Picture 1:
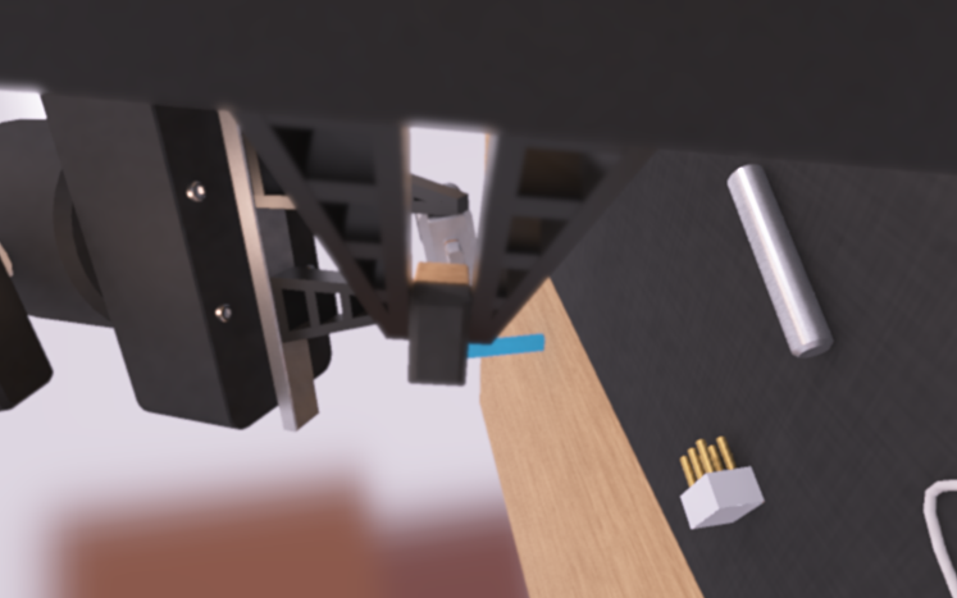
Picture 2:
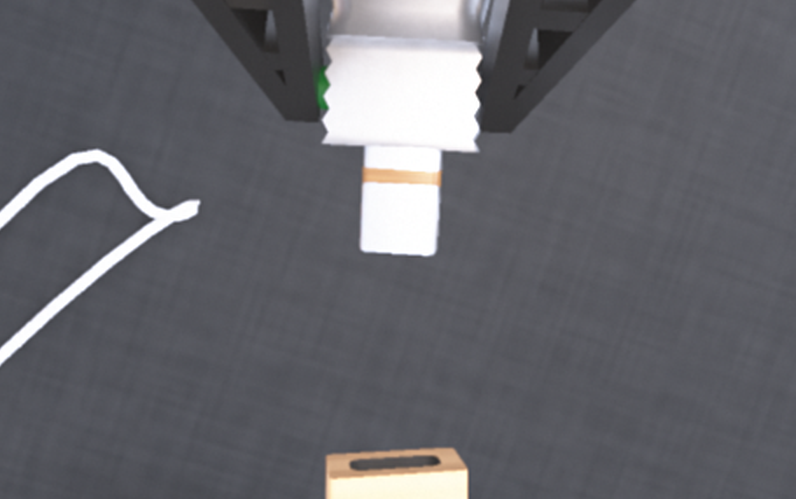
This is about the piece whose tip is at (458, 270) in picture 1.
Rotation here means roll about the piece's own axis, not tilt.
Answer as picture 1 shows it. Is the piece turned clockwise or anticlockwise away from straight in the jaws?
Anticlockwise
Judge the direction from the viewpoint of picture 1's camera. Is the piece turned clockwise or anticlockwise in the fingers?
Anticlockwise
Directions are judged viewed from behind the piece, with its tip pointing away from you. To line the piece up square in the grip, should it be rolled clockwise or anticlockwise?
Anticlockwise
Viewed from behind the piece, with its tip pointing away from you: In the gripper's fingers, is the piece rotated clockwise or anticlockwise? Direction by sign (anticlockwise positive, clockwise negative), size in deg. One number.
-8
